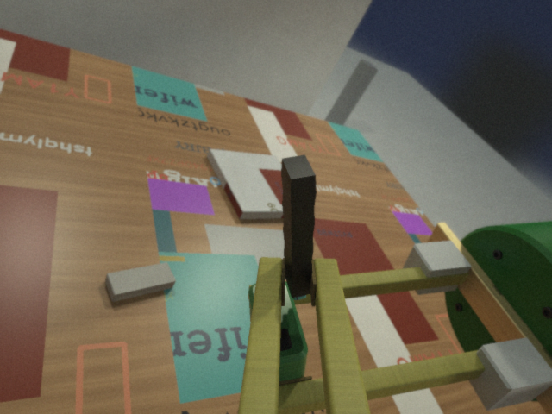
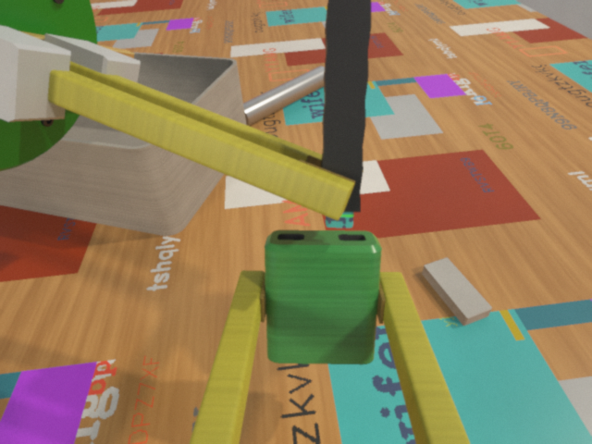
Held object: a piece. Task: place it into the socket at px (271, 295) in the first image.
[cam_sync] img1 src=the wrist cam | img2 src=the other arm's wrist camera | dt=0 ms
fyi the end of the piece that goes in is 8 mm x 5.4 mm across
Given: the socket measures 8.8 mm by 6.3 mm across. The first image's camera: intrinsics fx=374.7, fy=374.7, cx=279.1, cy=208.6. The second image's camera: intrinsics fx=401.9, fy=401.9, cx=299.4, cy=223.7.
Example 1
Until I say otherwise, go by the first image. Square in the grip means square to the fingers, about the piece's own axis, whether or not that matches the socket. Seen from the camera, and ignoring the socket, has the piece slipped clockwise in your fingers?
No
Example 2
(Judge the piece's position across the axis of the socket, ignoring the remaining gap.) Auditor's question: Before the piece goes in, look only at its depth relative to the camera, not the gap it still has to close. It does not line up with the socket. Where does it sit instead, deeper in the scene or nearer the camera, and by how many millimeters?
Nearer the camera, 2 mm
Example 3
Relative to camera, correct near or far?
Far
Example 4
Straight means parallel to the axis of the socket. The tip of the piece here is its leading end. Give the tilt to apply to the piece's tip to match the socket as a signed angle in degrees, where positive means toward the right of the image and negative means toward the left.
-3°
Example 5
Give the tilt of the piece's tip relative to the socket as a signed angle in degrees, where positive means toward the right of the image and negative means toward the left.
+3°
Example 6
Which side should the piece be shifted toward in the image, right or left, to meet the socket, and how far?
Left, 11 mm
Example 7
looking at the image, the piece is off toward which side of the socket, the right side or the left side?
the right side
